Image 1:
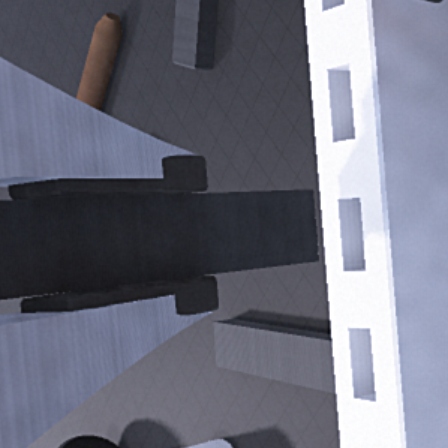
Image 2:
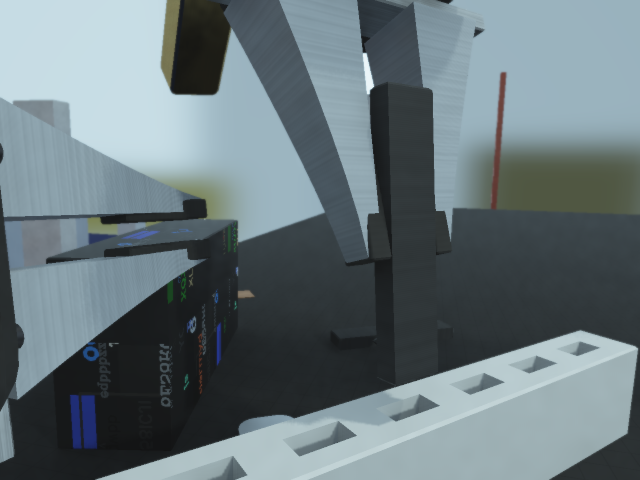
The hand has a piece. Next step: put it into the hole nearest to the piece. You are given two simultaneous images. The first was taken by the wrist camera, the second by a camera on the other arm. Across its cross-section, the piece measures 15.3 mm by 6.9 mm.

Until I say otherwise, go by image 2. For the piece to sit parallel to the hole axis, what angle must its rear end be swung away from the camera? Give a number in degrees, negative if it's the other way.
-4

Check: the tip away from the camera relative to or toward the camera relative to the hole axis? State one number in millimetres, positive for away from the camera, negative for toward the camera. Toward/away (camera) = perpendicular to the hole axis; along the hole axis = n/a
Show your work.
Image 2: tip at (408, 376), hole at (408, 407)
Image 1: tip at (307, 226), hole at (351, 234)
Let g be the gap along the axis, d the offset away from image 2's camera, and s the offset to the right in image 2
s ≈ -0.4 mm
In image 2 it looks 7.5 mm out along the axis: 0.89 g + 0.46 d = 7.5
In image 1 it looks 9.2 mm out along the axis: 0.77 g - 0.44 d + 0.46 s = 9.2
Solving: g = 10.2 mm, d = -3.5 mm
So: -3.5

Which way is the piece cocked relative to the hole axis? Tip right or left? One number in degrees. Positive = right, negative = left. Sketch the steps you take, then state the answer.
Tip at (408, 376)
50 mm back along its center line: (403, 187)
If it were straight, that would be at (418, 187)
The difference has a component of 14.5 px left
At about 4.0 px/mm, that's 14.5 / 4.0 = 3.6 mm
Its rear end leans asin(3.6 / 50) = 4° that way, so its tip points right
So: 4
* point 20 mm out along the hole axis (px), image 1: (276, 241)
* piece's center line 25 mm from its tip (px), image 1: (211, 233)
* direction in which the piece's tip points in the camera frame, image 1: [0.64, -0.08, 0.76]
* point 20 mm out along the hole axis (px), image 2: (412, 337)
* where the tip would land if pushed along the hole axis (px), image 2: (406, 412)
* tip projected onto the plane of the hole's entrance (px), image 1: (344, 223)

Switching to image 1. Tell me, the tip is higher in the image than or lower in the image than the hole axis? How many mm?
2.7 mm higher
